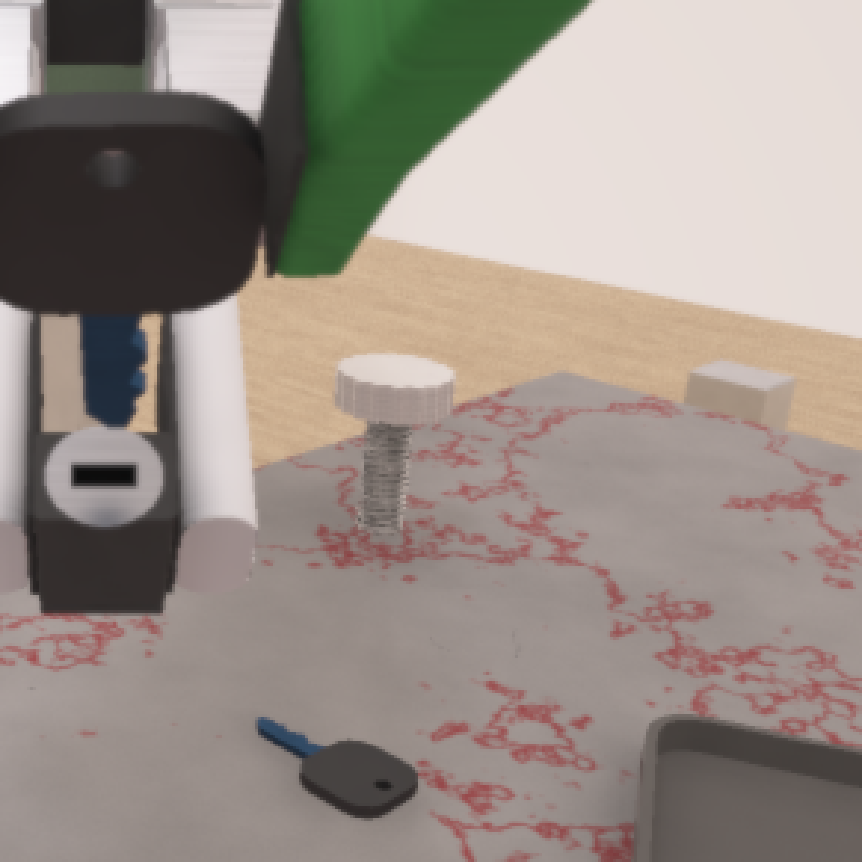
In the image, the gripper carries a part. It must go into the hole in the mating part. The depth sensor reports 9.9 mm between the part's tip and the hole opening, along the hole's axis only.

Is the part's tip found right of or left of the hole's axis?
Right
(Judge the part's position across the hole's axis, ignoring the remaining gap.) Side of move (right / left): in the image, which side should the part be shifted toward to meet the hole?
Left
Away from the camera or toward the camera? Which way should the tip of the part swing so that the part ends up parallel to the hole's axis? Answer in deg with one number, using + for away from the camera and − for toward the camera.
-2
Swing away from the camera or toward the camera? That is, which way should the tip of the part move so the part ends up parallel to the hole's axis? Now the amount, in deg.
2° toward
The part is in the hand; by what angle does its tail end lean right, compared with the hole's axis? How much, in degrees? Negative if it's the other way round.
-2
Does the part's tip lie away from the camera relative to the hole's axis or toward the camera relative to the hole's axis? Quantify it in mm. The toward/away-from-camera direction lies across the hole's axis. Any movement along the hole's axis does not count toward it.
0.8 mm away
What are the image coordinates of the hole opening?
[104, 475]
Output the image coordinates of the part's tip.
[117, 418]
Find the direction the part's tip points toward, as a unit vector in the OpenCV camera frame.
[0.01, 0.50, 0.87]
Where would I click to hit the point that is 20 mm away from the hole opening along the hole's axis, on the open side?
[107, 365]
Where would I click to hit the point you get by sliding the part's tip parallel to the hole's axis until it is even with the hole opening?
[115, 468]
